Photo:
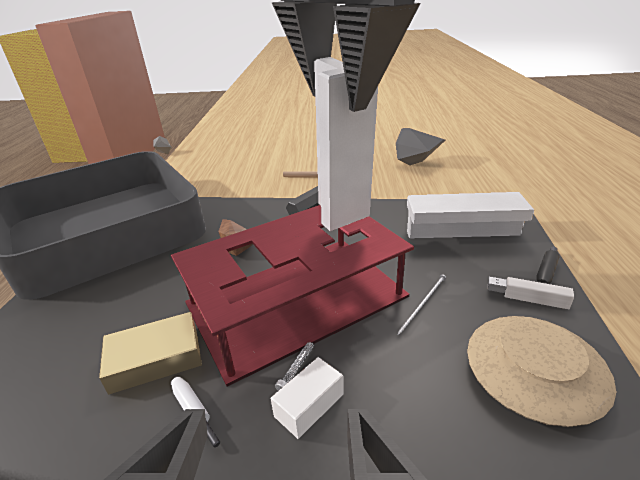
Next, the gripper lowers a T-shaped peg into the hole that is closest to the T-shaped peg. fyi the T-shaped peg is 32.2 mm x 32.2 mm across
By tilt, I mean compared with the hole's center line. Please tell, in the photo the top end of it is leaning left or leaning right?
right
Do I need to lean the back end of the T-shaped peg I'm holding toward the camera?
No.
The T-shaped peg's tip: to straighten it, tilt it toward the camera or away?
Toward, by 5°.
